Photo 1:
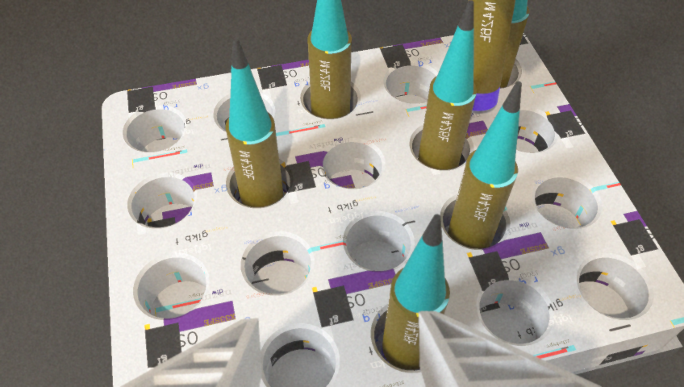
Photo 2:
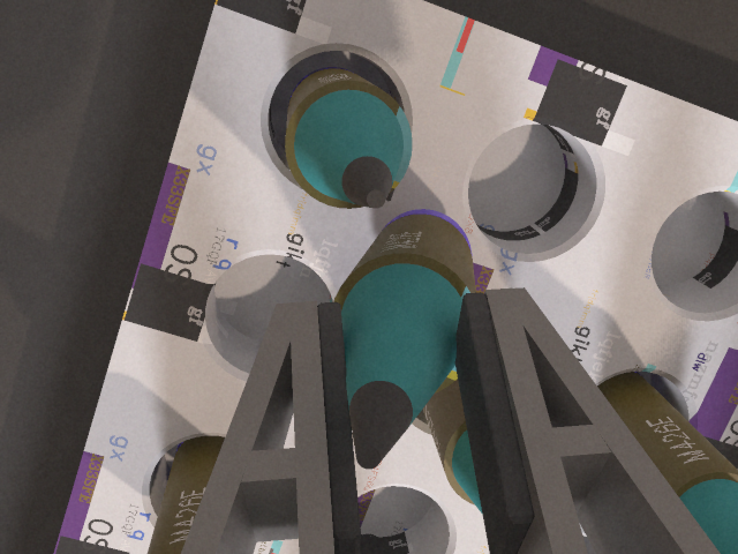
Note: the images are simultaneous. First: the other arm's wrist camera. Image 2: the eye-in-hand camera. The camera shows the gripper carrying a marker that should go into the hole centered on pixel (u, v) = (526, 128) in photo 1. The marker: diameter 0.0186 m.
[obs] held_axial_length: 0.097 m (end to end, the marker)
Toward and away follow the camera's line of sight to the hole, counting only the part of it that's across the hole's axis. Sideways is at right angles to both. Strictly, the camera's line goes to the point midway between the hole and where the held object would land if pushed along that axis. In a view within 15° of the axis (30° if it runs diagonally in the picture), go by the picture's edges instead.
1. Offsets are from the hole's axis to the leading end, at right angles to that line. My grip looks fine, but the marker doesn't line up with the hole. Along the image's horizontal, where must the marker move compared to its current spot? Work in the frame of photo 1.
To the right of it.

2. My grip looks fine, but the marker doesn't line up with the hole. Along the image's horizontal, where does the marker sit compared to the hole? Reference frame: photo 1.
To the left of it.

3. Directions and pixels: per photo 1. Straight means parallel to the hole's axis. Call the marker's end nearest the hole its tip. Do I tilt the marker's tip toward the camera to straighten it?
No.

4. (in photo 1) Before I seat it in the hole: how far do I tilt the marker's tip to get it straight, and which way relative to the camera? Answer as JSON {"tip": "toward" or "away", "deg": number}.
{"tip": "away", "deg": 11}

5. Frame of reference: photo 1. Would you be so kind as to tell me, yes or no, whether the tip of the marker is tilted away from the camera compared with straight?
No

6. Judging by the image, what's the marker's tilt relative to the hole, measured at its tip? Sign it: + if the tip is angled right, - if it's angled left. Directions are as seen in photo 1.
5°

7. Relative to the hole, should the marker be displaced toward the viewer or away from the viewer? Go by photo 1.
Toward the viewer

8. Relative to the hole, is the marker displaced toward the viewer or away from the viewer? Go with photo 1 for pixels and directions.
Away from the viewer
